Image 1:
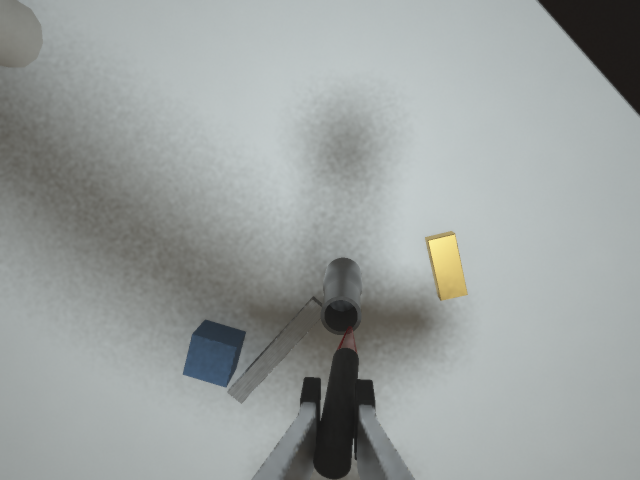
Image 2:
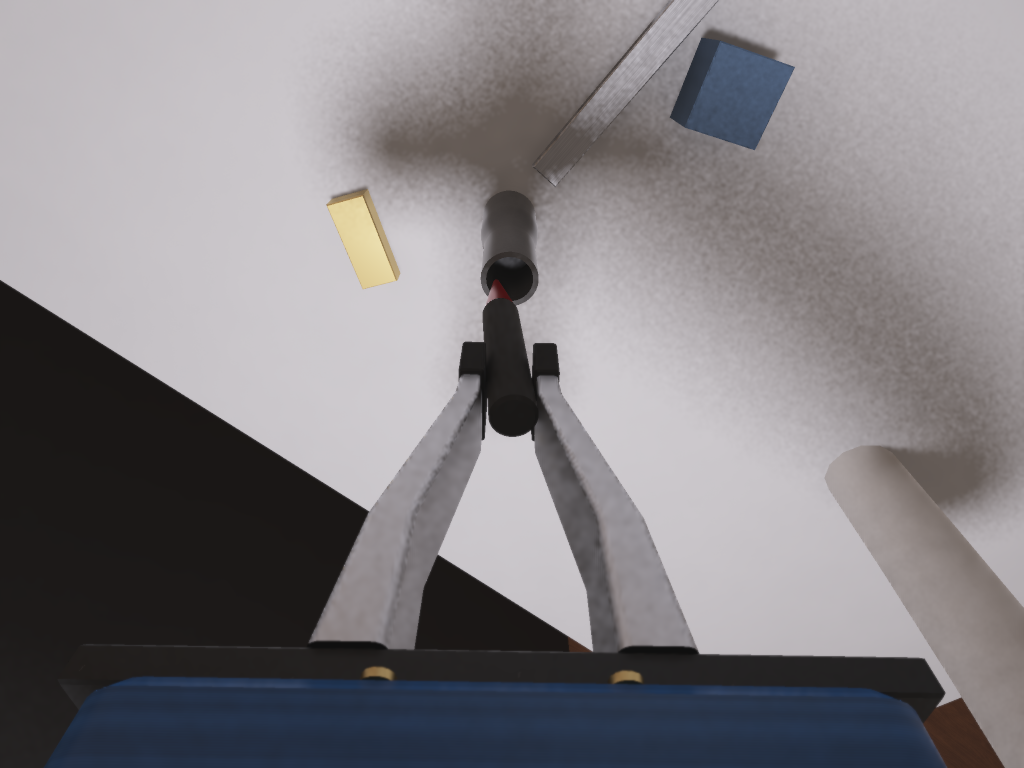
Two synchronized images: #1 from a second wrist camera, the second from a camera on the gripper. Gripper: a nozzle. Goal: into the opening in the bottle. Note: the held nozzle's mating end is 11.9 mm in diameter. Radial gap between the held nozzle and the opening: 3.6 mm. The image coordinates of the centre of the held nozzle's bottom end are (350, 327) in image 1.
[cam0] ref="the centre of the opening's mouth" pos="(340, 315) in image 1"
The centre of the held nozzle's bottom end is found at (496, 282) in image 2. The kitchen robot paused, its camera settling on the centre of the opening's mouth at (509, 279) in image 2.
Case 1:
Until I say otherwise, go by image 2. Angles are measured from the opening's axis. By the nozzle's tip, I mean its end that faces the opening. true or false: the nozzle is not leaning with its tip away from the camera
false

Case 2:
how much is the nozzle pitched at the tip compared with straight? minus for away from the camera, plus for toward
-3°

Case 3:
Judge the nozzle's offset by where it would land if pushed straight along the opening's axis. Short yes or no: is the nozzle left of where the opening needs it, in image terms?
Yes

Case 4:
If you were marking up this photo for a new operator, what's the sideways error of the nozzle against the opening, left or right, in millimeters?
Left, 5 mm

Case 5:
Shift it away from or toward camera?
Away

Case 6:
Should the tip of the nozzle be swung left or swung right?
It should be swung right.

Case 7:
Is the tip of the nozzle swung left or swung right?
It's swung left.
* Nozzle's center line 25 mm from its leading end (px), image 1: (347, 351)
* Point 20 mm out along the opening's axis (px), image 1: (340, 330)
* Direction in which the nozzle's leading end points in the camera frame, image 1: [0.13, -0.25, 0.96]
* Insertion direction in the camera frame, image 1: [0.07, -0.20, 0.98]
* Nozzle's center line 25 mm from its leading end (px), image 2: (499, 306)
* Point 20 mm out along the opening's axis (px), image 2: (509, 300)
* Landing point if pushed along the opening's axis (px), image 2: (496, 272)
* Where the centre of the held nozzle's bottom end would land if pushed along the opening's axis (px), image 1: (350, 321)
